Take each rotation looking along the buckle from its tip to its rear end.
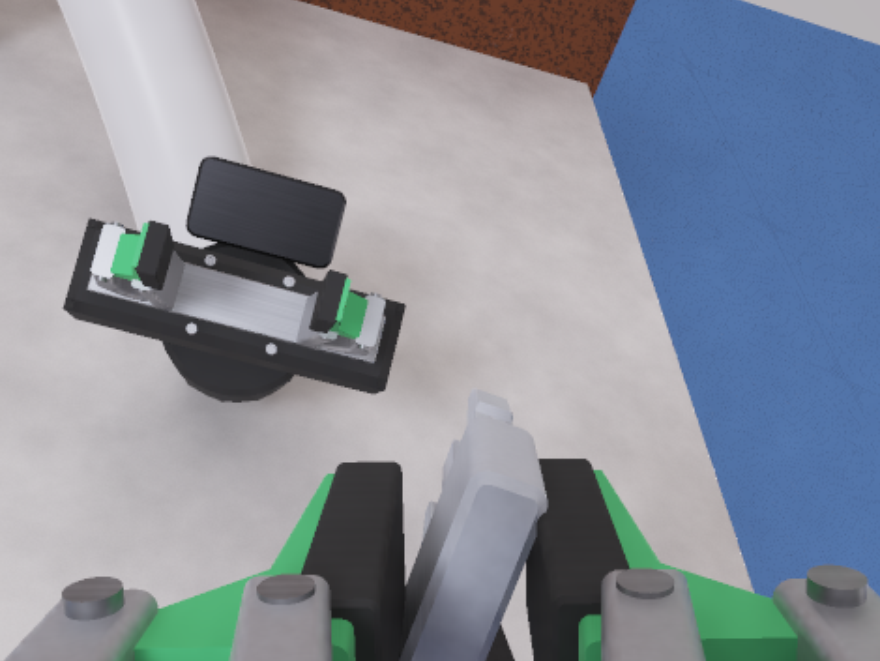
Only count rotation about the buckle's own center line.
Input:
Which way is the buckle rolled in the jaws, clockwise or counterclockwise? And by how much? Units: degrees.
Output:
counterclockwise, 21 deg
